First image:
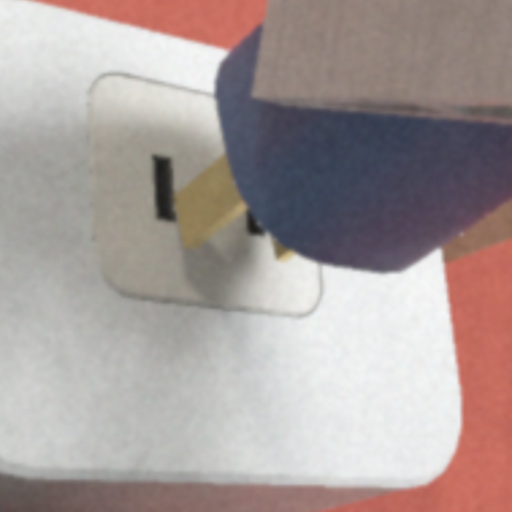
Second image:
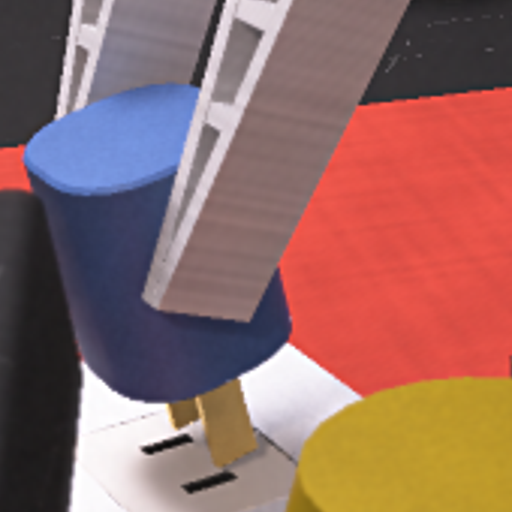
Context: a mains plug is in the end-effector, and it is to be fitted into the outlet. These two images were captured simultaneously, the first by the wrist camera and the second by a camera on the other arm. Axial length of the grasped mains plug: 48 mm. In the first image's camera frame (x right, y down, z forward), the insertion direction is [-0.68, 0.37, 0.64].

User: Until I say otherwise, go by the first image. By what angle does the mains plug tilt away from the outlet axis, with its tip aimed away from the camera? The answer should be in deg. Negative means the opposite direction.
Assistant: -5
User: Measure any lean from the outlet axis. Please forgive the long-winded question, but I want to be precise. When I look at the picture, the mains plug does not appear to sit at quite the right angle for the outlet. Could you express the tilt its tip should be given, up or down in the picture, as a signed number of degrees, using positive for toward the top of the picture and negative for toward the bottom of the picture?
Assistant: +10°
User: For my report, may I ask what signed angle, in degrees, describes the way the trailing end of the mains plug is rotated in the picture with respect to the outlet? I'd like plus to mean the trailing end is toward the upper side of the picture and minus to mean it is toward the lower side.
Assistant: +10°
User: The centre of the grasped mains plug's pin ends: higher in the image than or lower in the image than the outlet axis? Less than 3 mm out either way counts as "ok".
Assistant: Lower
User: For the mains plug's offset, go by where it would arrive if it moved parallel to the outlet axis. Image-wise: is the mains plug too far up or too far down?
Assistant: Too far down
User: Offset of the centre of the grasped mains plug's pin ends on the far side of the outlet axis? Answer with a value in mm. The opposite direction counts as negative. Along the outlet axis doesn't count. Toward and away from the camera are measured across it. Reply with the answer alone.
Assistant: -2
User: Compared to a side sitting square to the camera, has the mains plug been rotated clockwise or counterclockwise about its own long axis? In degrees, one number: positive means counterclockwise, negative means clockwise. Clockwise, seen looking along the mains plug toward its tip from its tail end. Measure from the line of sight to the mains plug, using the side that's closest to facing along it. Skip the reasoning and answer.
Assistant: -35
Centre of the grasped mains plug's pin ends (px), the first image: (228, 231)
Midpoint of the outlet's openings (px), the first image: (210, 196)
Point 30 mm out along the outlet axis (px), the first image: (396, 106)
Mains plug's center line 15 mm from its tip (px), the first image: (314, 164)
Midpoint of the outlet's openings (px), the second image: (187, 462)
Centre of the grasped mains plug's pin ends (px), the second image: (214, 439)
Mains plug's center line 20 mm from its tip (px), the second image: (181, 318)
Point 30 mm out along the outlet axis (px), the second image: (175, 264)
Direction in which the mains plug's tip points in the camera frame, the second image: [0.19, 0.87, 0.46]
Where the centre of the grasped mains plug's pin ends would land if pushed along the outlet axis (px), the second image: (215, 452)
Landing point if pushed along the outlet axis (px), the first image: (217, 236)
